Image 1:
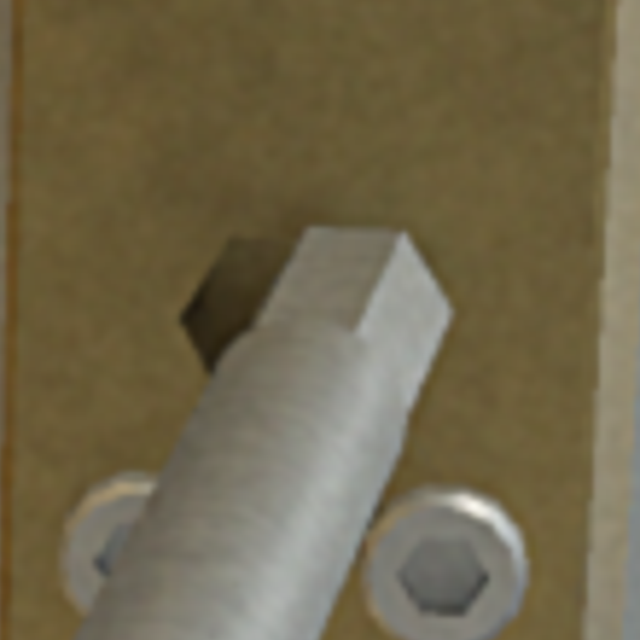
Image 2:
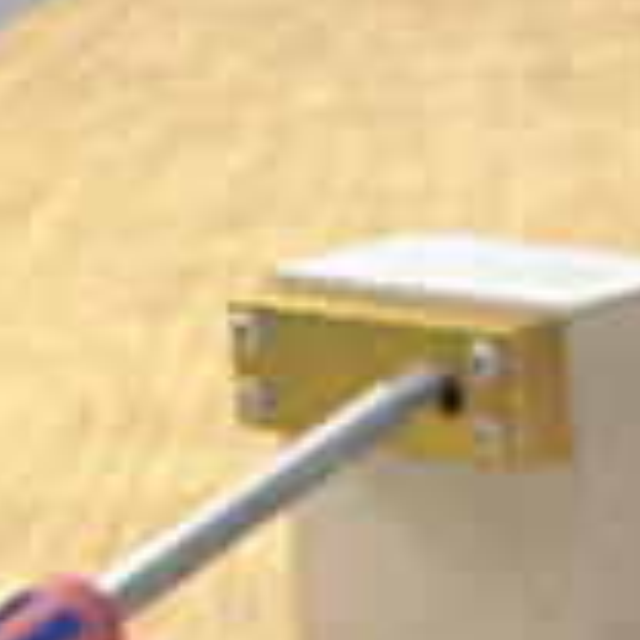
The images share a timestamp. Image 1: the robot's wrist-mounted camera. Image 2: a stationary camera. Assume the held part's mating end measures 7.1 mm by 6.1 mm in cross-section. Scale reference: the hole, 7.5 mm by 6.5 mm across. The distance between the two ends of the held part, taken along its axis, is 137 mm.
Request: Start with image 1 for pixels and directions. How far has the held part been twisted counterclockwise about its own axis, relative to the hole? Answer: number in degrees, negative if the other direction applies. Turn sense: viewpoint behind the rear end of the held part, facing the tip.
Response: 2
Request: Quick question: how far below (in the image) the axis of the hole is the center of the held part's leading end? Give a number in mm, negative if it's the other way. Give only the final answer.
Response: -1.5
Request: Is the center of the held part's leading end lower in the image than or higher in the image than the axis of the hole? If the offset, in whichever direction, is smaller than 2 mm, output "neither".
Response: neither
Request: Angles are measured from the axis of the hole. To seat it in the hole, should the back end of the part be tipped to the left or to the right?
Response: right
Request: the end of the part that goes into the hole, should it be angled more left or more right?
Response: left
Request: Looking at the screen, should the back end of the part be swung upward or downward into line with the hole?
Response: upward
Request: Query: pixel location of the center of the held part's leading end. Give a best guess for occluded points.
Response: [359, 302]
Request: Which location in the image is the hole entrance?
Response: [277, 322]
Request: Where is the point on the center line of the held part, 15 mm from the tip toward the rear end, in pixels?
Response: [279, 468]
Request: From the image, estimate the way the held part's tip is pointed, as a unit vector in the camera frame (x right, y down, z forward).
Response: [0.26, -0.41, 0.87]
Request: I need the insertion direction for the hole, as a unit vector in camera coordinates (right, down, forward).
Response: [0.10, -0.24, 0.97]
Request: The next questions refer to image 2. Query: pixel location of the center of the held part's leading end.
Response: [425, 382]
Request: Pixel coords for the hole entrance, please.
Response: [449, 398]
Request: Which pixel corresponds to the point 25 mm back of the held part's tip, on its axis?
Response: [334, 446]
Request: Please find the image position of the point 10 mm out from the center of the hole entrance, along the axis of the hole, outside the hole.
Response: [402, 412]
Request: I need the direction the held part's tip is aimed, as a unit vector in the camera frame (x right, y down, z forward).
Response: [0.43, -0.38, 0.82]
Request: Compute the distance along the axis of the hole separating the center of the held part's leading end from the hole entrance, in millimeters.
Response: 3.1
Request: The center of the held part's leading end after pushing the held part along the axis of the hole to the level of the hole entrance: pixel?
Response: [440, 378]
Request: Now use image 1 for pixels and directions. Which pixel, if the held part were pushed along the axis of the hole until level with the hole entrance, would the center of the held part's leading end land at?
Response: [359, 284]
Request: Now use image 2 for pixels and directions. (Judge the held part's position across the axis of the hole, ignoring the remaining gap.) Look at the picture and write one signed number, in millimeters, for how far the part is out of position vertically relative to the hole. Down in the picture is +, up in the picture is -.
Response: -3.4 mm
